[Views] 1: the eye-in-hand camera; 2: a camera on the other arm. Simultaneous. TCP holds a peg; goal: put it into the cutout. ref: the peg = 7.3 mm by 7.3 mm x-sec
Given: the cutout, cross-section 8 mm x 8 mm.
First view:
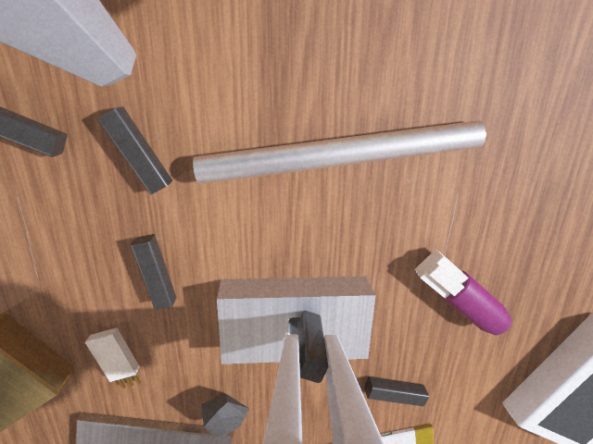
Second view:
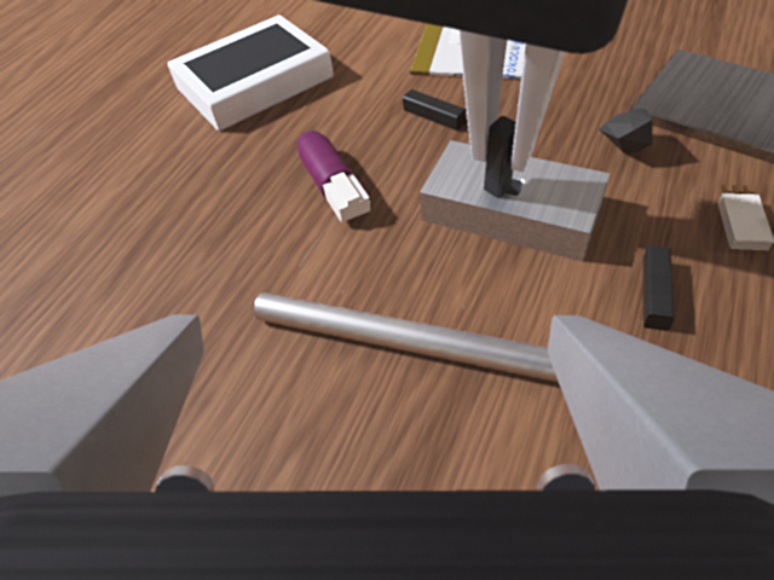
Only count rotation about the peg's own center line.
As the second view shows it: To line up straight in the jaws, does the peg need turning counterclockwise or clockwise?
counterclockwise
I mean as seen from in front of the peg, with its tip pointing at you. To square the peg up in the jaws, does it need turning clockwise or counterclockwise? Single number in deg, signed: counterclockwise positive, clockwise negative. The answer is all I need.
-20
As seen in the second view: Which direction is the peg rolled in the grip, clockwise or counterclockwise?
clockwise
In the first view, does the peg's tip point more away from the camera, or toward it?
away
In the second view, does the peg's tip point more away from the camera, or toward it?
away
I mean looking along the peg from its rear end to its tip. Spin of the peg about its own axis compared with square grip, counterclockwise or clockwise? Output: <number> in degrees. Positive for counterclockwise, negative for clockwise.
-20
